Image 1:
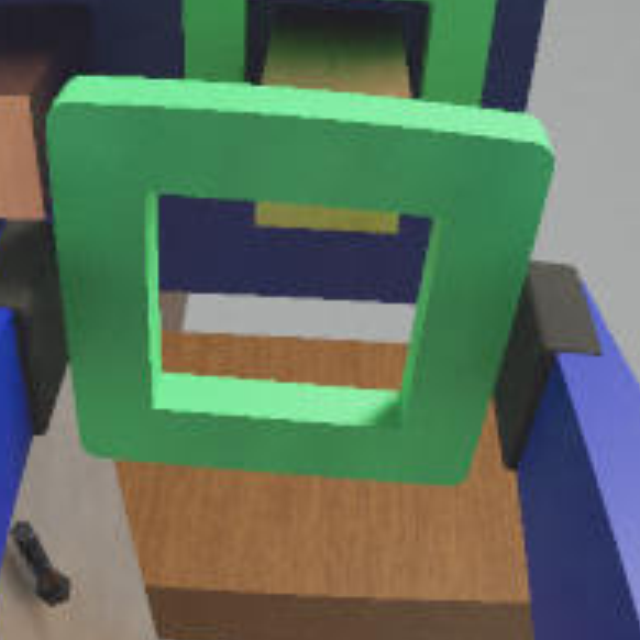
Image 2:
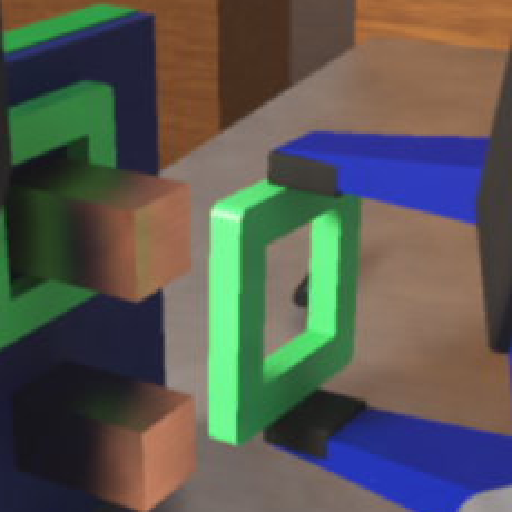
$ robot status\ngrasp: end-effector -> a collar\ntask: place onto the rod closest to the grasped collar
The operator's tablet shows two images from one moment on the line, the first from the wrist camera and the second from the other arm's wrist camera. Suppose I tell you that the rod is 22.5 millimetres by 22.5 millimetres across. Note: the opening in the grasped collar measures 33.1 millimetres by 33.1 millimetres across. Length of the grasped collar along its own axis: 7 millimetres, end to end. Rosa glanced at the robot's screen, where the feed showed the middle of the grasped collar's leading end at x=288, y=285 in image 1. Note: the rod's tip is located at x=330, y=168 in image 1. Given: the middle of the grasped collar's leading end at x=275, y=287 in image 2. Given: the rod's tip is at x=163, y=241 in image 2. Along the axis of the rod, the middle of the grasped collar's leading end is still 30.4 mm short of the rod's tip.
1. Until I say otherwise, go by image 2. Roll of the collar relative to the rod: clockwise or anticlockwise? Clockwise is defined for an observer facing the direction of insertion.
clockwise

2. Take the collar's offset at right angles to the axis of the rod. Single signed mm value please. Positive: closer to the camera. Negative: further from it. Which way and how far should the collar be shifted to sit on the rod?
2.3

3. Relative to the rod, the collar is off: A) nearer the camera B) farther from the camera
B

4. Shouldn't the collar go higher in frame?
Yes
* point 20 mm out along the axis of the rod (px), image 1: x=328, y=241
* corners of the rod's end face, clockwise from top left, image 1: x=258, y=98, x=412, y=107, x=397, y=233, x=256, y=225
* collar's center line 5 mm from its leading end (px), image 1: x=285, y=310
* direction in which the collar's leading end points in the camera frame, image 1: [0.01, -0.70, 0.72]
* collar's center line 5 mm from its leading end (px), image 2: x=294, y=291
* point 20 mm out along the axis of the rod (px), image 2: x=235, y=258
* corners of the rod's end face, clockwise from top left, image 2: x=134, y=211, x=189, y=183, x=191, y=269, x=137, y=302
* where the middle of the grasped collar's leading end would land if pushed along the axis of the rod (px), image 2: x=164, y=260
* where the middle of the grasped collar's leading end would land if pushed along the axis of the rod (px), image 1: x=298, y=167

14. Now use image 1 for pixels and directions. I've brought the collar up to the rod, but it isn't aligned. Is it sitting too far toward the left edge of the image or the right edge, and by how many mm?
The left edge, 4.9 mm

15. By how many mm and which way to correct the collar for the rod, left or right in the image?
4.9 mm right

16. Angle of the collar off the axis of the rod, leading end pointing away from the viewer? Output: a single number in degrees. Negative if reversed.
0
